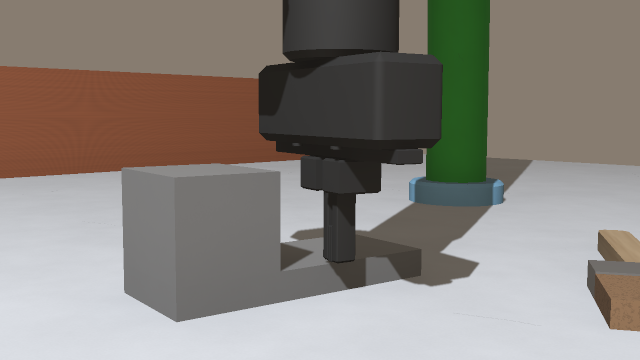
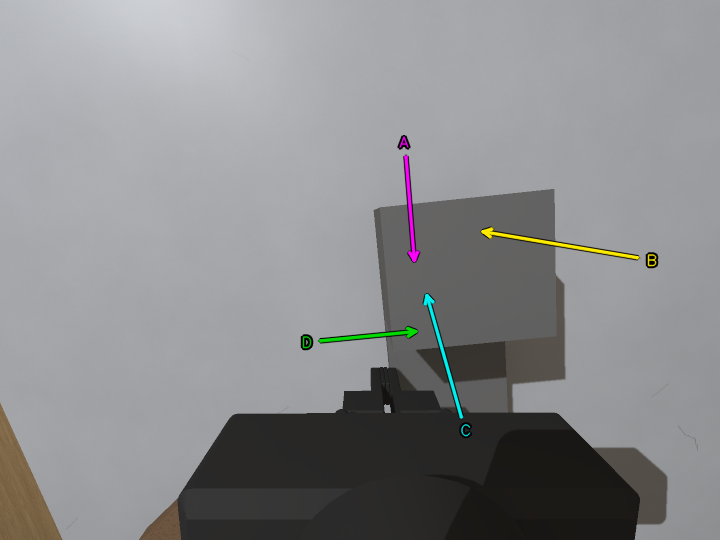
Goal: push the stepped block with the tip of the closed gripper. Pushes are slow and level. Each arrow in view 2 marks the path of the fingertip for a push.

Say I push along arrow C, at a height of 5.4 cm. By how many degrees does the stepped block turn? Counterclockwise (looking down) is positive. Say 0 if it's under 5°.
-9
